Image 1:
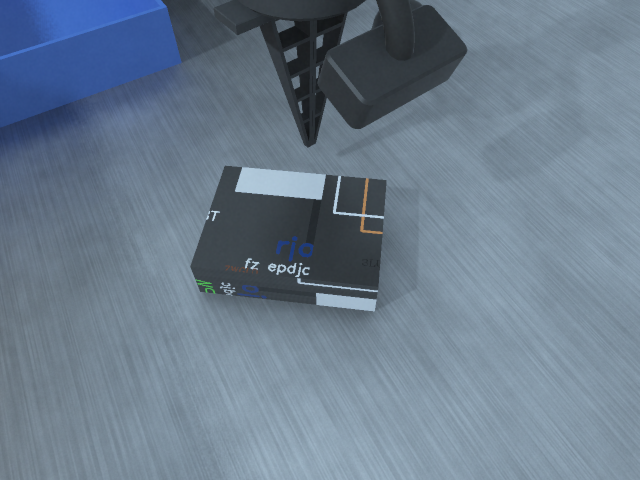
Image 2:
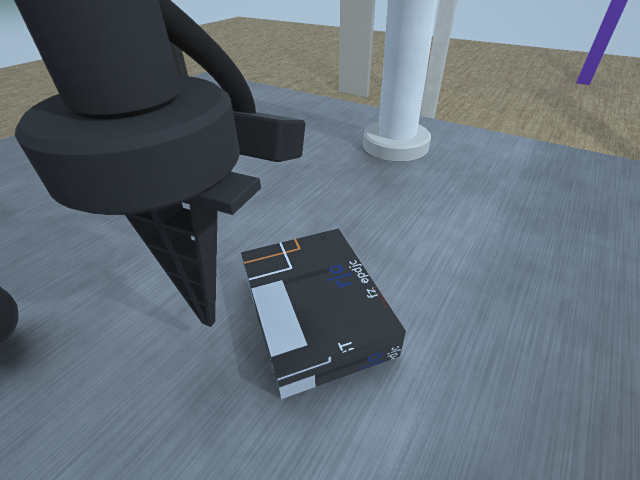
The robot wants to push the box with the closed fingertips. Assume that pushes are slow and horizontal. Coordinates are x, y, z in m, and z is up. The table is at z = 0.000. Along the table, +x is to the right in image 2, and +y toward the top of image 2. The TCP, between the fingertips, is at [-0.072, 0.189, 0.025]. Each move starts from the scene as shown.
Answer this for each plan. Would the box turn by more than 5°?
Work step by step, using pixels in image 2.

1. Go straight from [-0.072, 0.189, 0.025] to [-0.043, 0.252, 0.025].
Center of mass: [314, 300]
Path: [208, 322] to [262, 257]
Looking along the push, its line passes 0.053 m left of the center of mass.
Pushing on the left turns it clockwise.
Answer: Yes

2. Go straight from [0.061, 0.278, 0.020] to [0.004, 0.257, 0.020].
Center of mass: [314, 300]
Path: [386, 240] to [320, 257]
Looking along the push, its line passes 0.036 m right of the center of mass.
Pushing on the right turns it counterclockwise.
Answer: Yes
